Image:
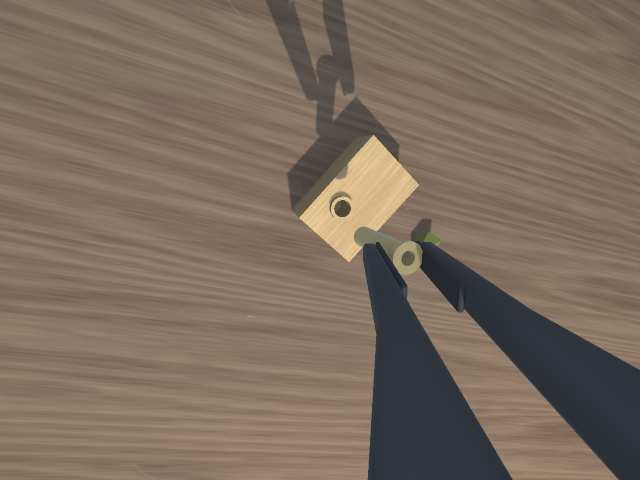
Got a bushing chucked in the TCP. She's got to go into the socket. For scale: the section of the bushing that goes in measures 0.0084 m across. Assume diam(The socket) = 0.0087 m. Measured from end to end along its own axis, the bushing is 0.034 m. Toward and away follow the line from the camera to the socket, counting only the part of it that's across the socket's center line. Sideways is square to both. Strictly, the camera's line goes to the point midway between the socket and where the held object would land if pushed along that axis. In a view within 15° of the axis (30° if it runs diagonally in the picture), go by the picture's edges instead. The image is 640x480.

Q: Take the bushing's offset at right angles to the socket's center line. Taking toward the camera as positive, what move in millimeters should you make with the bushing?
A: 4 mm
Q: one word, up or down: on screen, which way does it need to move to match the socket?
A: up
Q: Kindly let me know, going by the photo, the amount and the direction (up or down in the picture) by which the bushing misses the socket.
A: Down, 6 mm
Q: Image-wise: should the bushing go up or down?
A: Up
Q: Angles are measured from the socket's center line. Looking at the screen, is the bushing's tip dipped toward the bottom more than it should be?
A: Yes
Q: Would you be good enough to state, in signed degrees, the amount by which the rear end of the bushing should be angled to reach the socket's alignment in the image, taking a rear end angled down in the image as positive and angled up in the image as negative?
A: +3.6°
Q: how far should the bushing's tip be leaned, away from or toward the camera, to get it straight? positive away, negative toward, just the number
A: +5.0°
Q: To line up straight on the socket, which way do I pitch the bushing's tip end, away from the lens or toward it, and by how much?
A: Away from the lens, 5.0°
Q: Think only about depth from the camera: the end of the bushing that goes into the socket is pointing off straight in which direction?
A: Toward the camera
